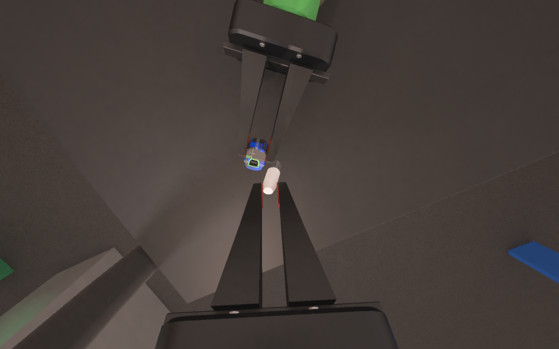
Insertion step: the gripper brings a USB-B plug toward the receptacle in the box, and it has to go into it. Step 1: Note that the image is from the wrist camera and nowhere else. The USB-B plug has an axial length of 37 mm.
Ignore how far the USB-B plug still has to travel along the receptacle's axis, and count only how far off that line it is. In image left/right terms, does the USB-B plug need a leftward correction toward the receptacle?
Yes
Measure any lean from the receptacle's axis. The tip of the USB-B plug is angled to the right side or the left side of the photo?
It is angled to the right side.
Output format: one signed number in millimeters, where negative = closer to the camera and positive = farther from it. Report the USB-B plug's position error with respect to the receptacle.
-5
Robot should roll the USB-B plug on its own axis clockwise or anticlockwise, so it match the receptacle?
clockwise
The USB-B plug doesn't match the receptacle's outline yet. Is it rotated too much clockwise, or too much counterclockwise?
It's rotated too much counterclockwise.
